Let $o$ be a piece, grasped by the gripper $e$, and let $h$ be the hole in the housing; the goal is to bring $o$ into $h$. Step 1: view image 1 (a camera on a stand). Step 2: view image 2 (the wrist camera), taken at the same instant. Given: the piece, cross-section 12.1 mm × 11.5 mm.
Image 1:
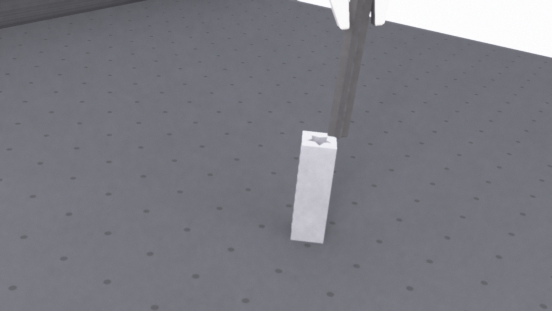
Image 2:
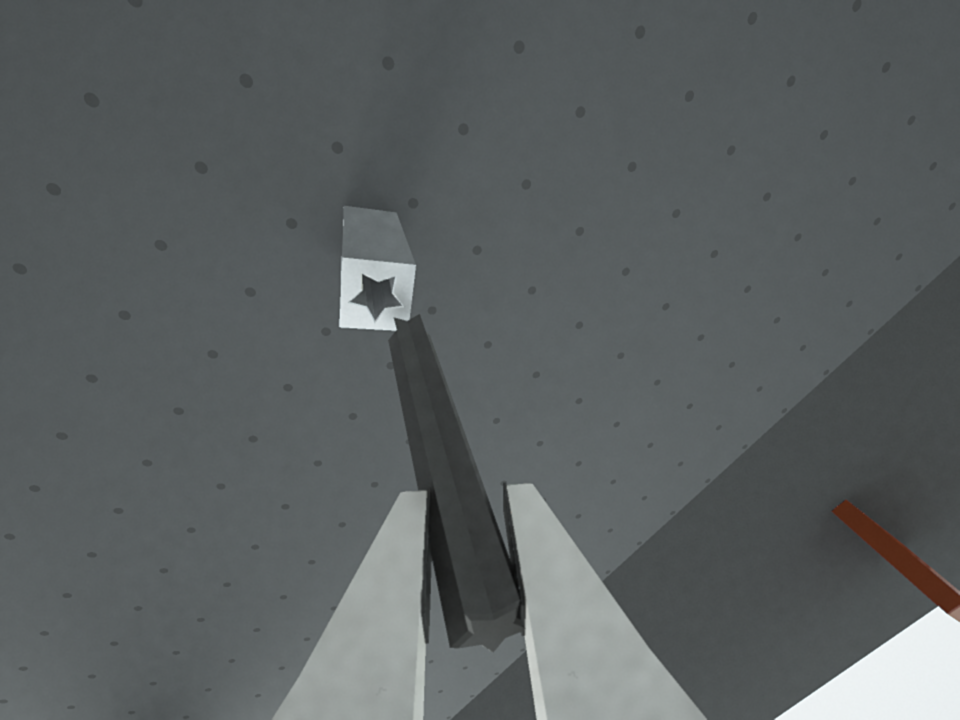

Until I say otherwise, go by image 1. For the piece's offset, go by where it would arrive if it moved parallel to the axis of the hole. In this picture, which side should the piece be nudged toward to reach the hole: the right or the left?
It should be nudged toward the left.
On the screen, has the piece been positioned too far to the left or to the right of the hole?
It has been positioned too far to the right.
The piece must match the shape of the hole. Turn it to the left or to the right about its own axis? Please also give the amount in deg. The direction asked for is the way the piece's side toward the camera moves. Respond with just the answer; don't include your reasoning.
11.7 degrees left
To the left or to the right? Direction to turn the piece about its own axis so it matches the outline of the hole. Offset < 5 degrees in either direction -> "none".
left
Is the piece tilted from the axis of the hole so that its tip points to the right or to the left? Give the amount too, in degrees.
1.5 degrees left
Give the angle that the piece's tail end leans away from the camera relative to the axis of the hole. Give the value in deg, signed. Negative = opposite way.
-1.0
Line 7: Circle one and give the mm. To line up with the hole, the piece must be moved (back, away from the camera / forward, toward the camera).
Back, away from the camera, 6.4 mm
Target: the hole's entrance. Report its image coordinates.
[319, 139]
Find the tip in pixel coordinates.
[336, 135]
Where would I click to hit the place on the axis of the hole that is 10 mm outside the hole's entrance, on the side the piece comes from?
[321, 123]
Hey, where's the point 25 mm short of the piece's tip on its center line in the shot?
[343, 94]
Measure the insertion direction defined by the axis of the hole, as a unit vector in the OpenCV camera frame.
[-0.09, 0.90, 0.43]
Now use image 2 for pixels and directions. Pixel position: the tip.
[408, 330]
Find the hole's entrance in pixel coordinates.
[377, 296]
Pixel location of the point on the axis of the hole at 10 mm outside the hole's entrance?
[379, 310]
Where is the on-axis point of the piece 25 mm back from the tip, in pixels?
[421, 376]
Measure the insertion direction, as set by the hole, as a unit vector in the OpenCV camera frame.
[-0.23, -0.50, 0.83]
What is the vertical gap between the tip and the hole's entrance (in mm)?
6.9
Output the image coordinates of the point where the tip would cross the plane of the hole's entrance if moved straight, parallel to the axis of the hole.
[405, 320]
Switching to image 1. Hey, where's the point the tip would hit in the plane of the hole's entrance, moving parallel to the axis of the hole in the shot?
[334, 146]
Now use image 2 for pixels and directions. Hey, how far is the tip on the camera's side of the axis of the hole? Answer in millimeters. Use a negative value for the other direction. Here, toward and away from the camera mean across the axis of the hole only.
-9.1
